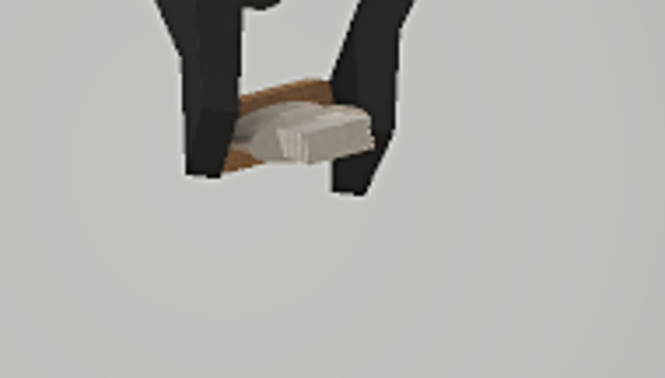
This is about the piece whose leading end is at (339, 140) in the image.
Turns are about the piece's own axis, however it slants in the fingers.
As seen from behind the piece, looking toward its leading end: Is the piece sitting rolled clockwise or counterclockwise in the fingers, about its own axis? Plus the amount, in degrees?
22° clockwise
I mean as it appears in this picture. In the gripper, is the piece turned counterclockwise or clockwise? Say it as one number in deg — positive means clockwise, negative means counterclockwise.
-22
